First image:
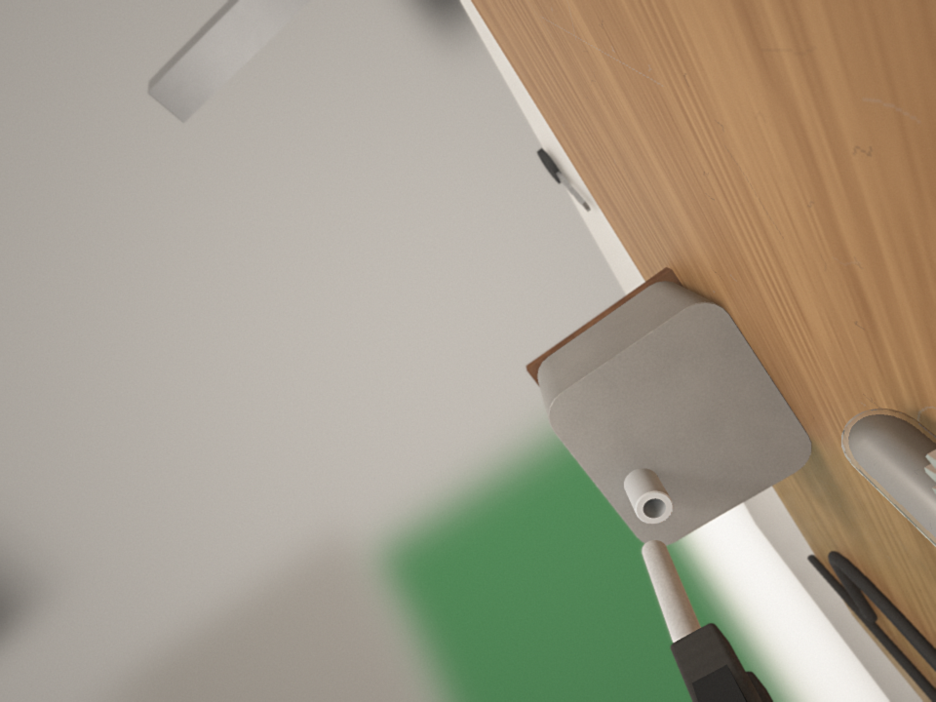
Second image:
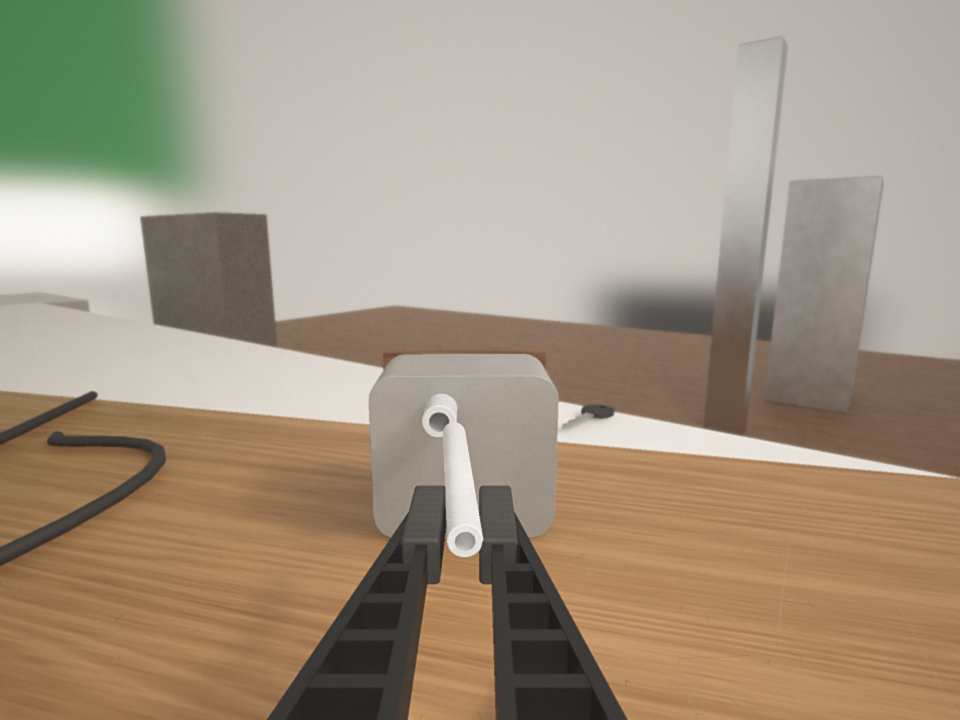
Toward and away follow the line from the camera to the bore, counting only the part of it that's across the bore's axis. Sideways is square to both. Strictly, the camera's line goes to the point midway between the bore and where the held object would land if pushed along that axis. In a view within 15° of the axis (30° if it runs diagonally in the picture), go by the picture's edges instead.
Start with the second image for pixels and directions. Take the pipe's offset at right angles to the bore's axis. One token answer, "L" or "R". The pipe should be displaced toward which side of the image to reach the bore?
L
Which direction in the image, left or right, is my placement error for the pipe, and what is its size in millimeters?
Right, 4.8 mm
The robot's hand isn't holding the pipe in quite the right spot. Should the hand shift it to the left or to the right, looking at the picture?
It should shift it to the left.
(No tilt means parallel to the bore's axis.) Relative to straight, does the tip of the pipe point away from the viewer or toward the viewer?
away
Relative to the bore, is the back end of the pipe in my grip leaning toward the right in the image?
Yes
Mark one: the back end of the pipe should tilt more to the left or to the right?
left
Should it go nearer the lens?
No
